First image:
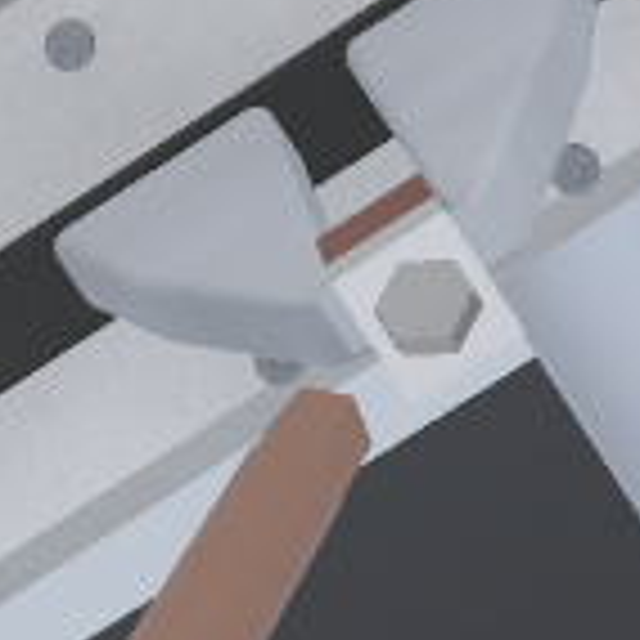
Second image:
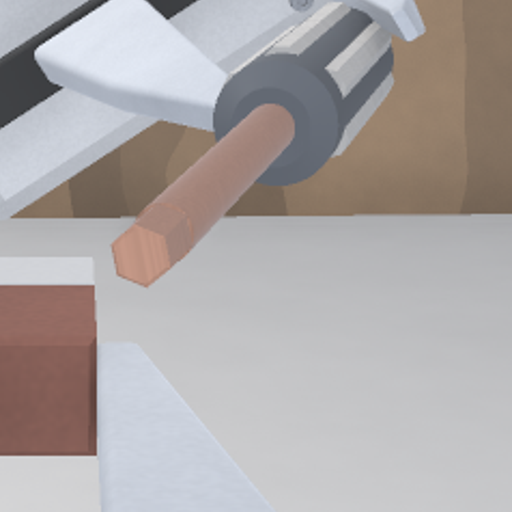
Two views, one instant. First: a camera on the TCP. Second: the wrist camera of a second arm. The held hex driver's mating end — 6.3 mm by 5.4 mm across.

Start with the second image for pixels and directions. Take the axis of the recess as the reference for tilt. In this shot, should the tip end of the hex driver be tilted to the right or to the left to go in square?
It should be tilted to the right.

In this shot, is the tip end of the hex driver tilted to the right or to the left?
It's tilted to the left.

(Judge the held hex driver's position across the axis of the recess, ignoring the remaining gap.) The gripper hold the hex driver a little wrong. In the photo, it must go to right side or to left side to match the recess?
Left side

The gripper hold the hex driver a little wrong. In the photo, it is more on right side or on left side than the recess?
Right side

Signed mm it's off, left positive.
-9.0 mm
